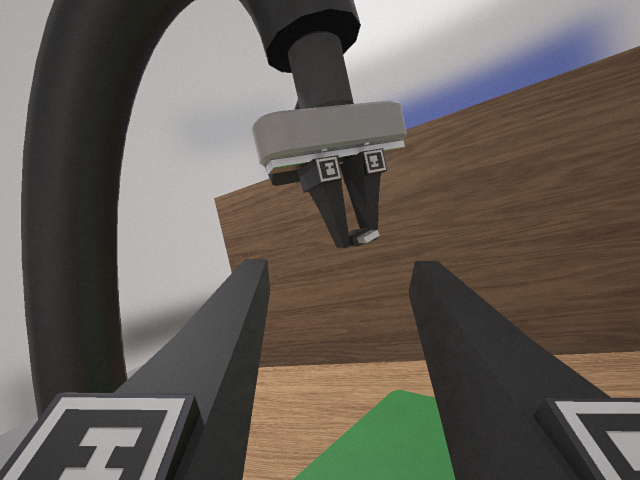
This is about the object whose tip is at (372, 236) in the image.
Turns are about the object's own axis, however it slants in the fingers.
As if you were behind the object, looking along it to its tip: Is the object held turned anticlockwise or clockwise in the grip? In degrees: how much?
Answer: clockwise, 13°
